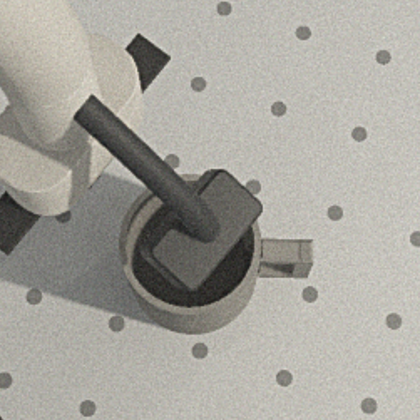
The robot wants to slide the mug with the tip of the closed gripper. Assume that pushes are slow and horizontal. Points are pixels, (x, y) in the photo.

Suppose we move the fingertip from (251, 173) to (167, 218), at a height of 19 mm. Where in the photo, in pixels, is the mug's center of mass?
(203, 260)

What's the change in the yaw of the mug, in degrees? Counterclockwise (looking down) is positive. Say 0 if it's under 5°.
44
